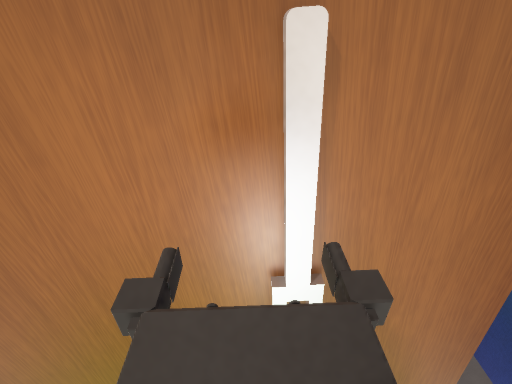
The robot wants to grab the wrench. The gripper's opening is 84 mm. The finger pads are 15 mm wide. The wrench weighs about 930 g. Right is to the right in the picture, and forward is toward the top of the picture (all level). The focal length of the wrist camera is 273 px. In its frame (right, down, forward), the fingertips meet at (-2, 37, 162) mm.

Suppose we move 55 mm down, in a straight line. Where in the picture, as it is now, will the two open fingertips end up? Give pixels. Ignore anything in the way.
(195, 203) and (305, 200)

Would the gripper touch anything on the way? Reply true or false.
false
